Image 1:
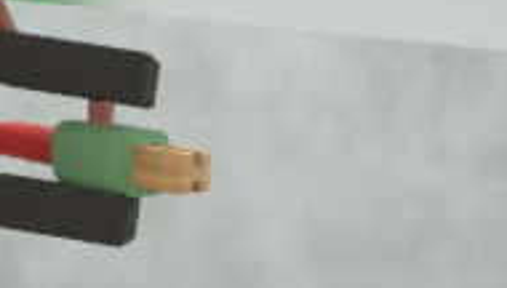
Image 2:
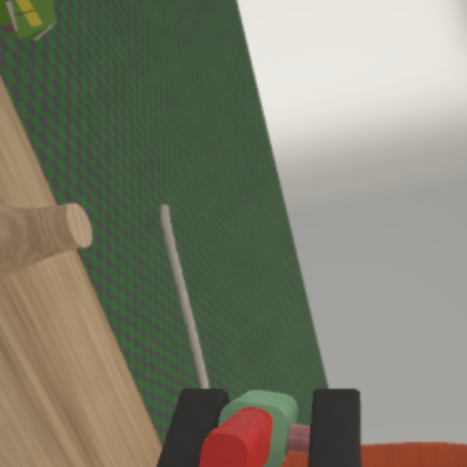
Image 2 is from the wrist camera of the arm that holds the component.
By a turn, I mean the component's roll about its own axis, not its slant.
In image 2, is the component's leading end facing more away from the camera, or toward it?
Away
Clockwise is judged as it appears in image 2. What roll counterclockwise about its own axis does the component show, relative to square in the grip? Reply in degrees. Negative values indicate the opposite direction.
-9
